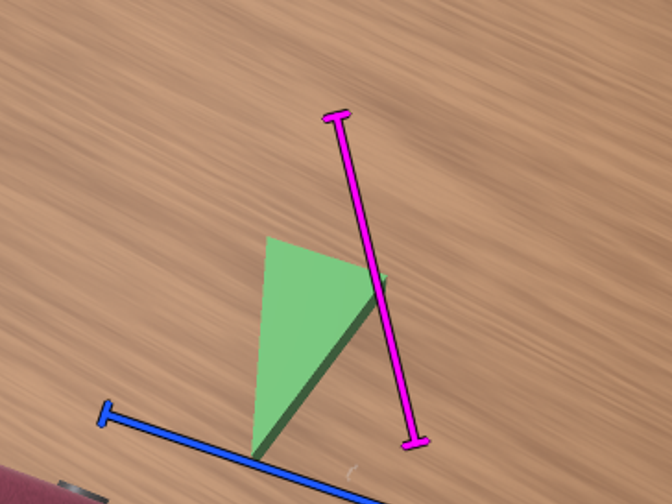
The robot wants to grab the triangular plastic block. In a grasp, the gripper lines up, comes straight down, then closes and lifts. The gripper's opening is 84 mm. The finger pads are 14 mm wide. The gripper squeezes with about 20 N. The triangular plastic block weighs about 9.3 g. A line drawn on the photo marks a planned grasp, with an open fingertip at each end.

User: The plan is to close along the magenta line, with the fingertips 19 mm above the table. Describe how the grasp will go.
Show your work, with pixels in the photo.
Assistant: Open fingertips: [336, 116] and [415, 443]
Way in: clear.
Between the pads: nothing. They close 6 mm short of it.
Answer: The fingers miss it, and close on air.
